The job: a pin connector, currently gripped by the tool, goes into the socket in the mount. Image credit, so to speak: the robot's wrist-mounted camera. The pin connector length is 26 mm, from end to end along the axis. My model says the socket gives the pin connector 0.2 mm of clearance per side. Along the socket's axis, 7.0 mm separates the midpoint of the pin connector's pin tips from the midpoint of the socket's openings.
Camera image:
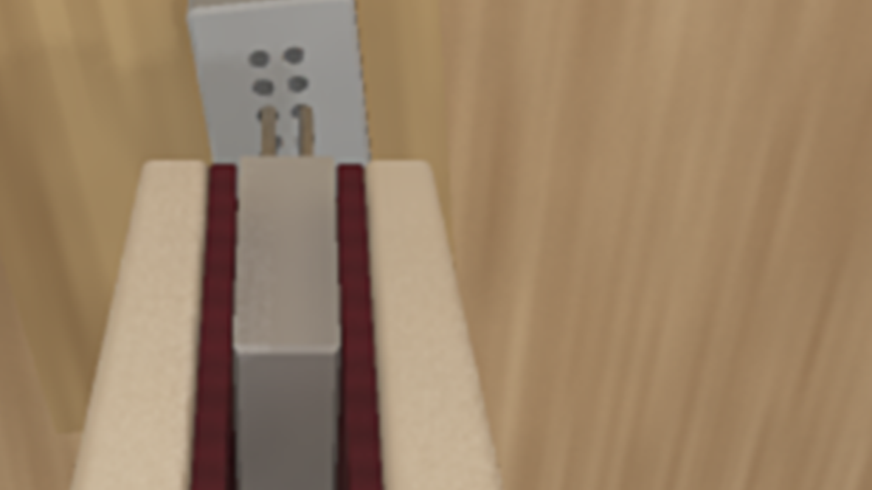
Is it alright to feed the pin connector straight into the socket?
No. Turn the pin connector 7 degrees counterclockwise, as seen from its rear end. Then slide it straight in.
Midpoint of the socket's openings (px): (286, 128)
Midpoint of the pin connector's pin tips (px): (287, 183)
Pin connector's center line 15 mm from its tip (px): (287, 324)
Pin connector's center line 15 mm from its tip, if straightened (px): (290, 327)
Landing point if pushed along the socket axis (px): (286, 126)
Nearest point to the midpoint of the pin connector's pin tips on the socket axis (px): (287, 186)
